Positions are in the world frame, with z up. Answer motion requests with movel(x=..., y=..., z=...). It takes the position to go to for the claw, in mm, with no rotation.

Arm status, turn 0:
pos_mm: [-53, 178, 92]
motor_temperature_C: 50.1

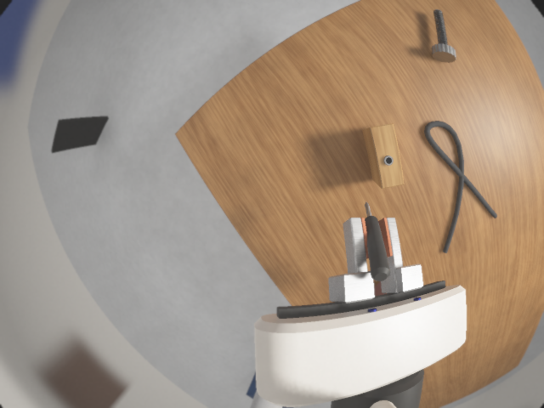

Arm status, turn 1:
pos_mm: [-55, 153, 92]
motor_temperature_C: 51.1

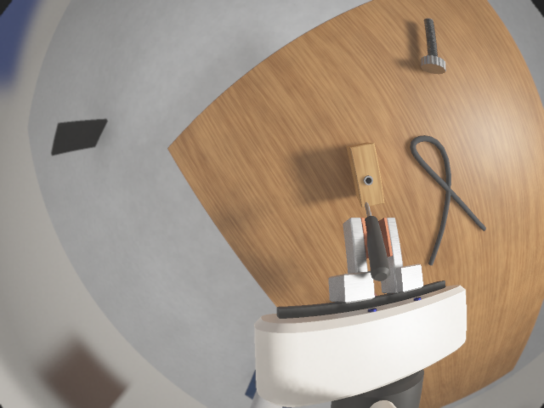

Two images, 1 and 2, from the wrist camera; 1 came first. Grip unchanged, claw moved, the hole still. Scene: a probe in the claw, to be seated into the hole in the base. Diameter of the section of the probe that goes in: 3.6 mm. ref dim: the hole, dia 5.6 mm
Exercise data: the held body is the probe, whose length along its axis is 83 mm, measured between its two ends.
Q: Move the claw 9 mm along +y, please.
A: movel(x=-55, y=162, z=92)
